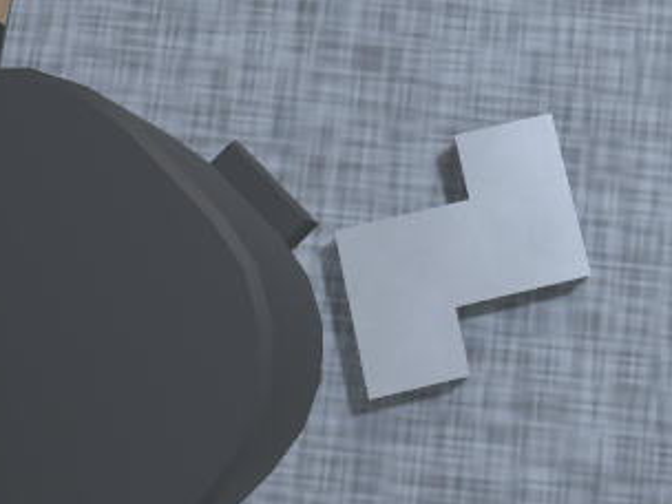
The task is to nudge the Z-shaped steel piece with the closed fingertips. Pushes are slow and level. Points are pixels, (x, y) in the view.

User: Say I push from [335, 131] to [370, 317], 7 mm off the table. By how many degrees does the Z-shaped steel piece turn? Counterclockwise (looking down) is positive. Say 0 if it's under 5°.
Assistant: 32
